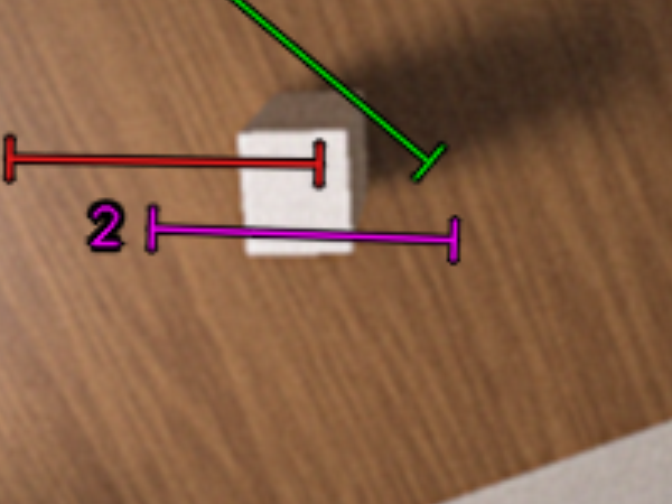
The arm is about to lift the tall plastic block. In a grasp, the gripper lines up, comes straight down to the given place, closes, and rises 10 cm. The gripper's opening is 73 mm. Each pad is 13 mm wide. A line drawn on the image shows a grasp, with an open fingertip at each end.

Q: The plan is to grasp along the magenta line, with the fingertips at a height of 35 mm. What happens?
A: It's held firmly, and lifts cleanly.
